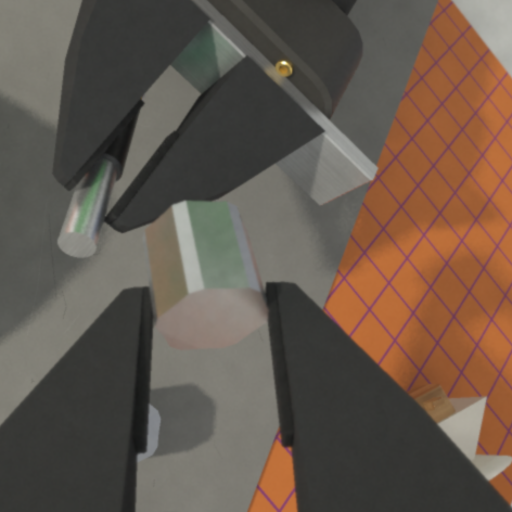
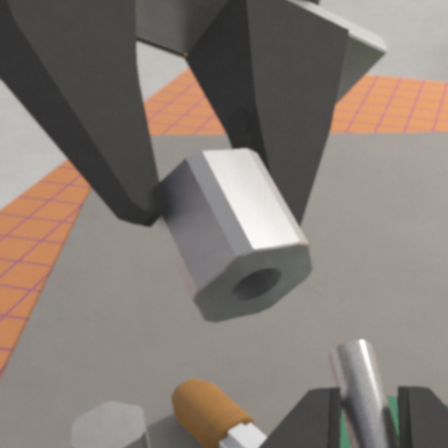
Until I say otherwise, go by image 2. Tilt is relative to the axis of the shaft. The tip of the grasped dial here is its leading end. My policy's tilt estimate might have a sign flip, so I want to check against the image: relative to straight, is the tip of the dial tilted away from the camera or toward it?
The tip is tilted away from the camera.

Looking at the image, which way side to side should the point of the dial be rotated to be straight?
Left

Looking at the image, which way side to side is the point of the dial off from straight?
Right

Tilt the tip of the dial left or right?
Left

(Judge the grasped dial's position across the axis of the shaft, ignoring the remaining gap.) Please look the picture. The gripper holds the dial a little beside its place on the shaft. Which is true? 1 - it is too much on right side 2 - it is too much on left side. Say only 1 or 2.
2

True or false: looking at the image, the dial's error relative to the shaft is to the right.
False

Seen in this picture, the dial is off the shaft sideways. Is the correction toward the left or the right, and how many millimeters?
Toward the right, 13.0 mm

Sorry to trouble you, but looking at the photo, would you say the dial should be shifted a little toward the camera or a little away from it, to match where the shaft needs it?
away

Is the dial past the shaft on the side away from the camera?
No

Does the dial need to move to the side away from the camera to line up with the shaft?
Yes
